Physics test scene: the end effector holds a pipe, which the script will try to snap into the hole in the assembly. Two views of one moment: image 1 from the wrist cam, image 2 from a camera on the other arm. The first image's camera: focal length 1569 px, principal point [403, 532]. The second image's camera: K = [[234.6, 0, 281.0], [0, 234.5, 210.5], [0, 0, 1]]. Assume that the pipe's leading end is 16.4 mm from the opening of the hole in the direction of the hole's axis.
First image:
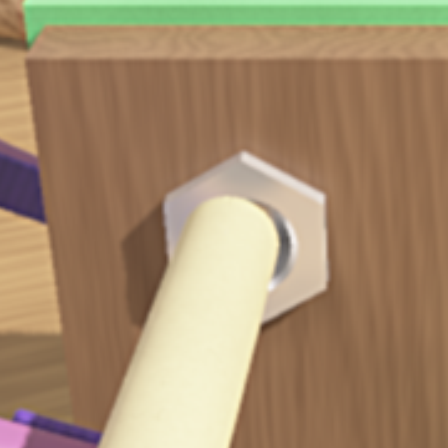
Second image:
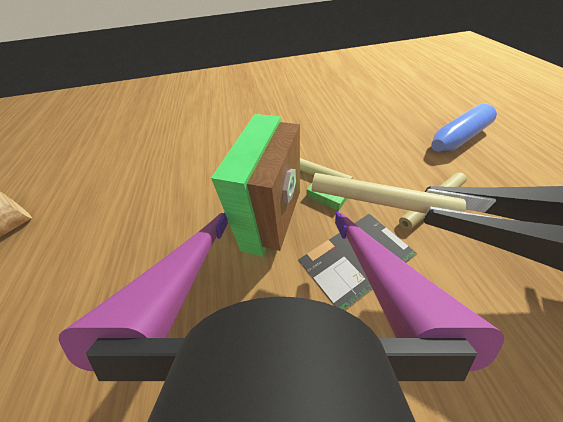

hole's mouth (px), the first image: [246, 247]
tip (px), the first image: [230, 242]
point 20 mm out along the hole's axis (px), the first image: [234, 307]
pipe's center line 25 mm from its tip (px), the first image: [203, 326]
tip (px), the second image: [313, 182]
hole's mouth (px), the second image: [291, 186]
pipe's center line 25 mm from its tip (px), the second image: [349, 188]
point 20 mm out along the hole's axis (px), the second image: [318, 190]
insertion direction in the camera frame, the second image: [-0.96, -0.18, 0.23]
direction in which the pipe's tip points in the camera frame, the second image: [-0.94, -0.21, 0.25]
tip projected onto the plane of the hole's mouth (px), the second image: [291, 178]
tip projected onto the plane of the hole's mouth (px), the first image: [240, 195]

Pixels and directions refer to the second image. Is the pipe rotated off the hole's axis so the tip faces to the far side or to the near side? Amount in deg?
far side, 2°

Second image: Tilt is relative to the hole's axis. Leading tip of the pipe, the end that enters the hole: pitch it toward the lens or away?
Toward the lens

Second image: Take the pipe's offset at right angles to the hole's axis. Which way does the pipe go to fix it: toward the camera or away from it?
Away from the camera, 6 mm.

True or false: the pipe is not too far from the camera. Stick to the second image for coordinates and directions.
True

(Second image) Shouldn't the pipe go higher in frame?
No

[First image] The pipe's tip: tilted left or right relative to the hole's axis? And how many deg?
right, 2°

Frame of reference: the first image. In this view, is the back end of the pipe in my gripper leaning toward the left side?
Yes
